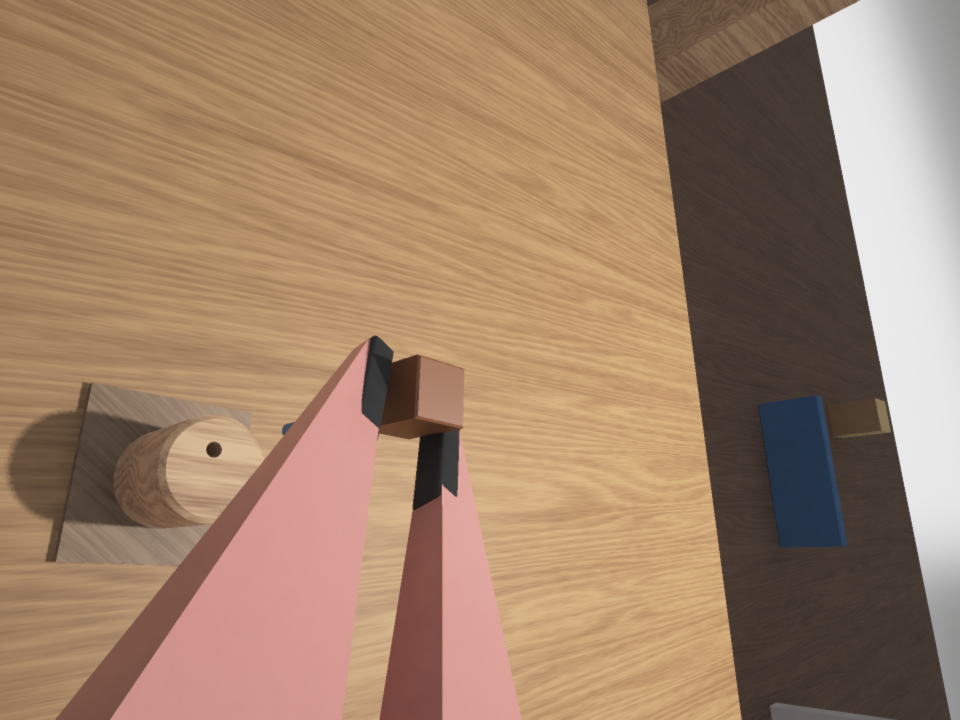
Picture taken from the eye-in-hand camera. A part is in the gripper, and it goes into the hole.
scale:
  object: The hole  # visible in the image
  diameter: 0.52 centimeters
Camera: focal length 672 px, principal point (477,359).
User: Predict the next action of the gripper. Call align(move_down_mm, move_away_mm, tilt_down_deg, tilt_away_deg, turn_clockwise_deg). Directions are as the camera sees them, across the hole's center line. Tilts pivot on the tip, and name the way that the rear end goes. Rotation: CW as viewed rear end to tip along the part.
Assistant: align(0.0, 0.0, 0, 0, 0)
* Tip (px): (288,431)
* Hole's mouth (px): (214,449)
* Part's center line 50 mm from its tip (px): (402,402)
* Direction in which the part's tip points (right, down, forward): [-0.71, 0.20, 0.68]
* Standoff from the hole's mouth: 46.7 mm
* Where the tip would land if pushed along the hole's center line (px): (213,449)
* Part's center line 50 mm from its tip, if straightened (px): (402,402)
